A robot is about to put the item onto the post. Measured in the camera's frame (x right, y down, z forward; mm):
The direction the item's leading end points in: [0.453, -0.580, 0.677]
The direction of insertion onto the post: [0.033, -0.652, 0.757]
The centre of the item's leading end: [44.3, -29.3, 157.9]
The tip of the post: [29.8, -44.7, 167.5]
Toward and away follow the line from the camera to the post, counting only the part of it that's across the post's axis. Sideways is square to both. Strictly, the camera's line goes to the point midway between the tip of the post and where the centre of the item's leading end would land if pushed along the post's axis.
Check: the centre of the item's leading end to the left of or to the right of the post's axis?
right
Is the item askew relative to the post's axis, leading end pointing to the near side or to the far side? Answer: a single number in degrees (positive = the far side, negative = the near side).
10.2
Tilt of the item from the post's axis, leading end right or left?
right
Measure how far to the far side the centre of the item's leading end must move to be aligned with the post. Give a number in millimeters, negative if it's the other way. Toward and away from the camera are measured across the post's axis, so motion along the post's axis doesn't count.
-10.7
